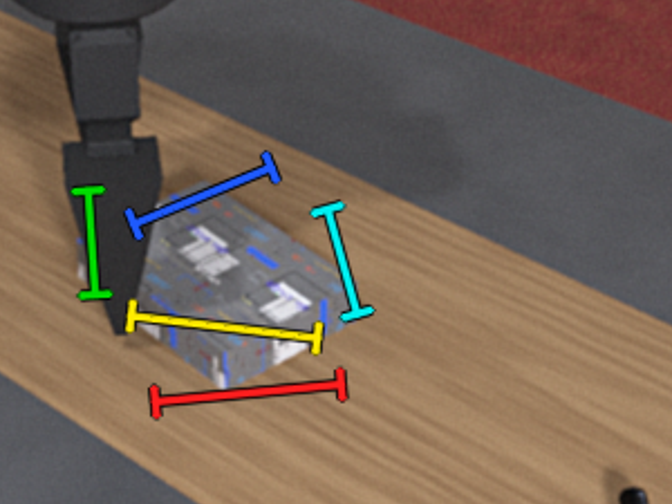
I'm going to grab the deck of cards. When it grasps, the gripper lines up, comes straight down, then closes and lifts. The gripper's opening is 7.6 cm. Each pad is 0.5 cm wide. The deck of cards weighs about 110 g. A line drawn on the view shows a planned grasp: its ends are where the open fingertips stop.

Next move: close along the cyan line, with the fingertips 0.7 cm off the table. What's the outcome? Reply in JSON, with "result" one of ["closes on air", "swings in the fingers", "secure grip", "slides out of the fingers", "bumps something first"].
{"result": "slides out of the fingers"}
